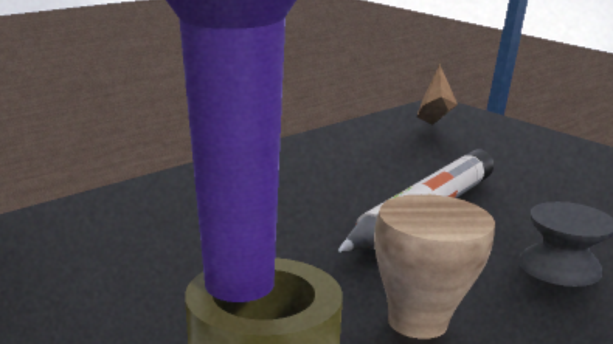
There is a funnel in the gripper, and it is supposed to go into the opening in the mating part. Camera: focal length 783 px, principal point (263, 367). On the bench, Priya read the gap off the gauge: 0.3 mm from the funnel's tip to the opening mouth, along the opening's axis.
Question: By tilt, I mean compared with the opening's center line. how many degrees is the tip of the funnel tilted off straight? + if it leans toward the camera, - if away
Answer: -2°
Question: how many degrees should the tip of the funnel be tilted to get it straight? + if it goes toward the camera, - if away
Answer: +2°
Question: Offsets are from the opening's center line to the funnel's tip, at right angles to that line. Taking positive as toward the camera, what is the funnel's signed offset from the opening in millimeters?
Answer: -1.8 mm
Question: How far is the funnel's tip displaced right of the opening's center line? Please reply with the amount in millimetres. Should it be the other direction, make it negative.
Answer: -2.9
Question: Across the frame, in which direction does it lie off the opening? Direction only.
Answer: left
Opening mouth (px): (263, 293)
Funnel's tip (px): (239, 283)
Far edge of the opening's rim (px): (262, 269)
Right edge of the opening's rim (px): (315, 292)
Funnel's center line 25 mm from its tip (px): (233, 66)
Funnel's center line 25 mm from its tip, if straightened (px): (235, 65)
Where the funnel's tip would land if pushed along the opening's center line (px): (239, 285)
